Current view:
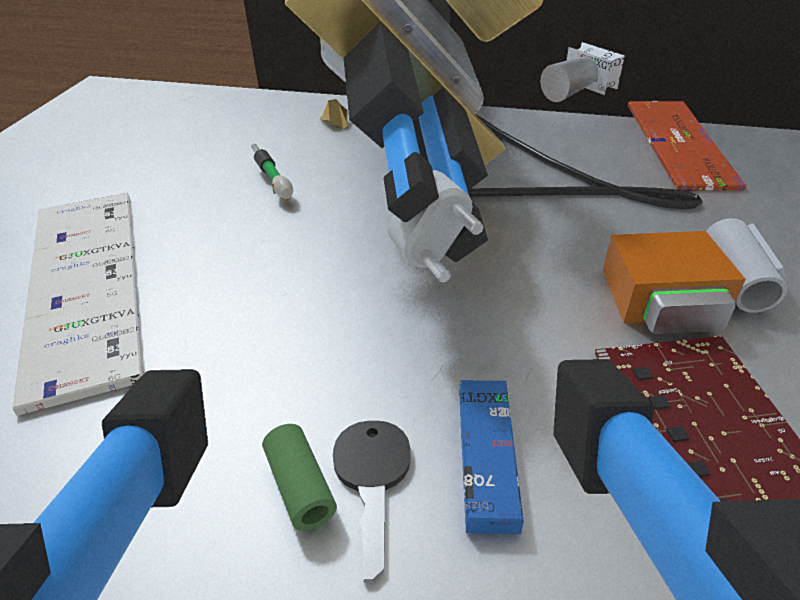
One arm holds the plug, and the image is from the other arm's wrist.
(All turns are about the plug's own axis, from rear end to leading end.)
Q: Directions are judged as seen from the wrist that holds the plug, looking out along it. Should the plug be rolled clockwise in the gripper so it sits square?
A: no
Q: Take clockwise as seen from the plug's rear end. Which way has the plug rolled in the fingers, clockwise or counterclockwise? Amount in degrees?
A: clockwise, 10°
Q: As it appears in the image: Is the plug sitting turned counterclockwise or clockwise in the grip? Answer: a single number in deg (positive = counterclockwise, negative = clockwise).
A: 10
